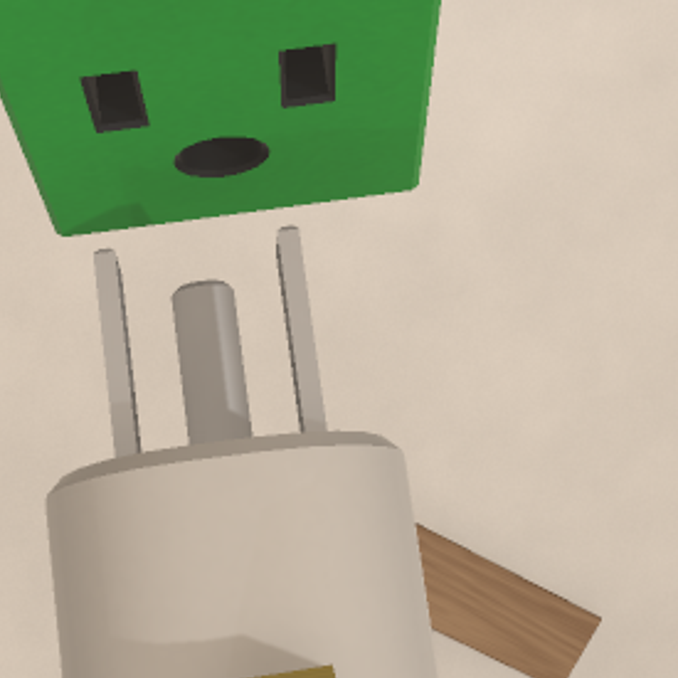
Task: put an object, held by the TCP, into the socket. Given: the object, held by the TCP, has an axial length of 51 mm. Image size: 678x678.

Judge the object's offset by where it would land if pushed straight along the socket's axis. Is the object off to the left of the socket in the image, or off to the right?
It's off to the left.
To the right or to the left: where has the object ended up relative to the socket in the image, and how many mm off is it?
To the left, 2.5 mm
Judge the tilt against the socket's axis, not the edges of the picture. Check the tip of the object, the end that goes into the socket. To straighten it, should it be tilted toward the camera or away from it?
Away from it
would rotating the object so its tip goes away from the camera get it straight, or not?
yes
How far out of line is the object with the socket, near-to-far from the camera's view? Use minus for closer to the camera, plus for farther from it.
+11.3 mm
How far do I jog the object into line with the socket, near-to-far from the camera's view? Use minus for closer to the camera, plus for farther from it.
-11.3 mm
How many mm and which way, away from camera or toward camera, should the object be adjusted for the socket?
11.3 mm toward the camera.
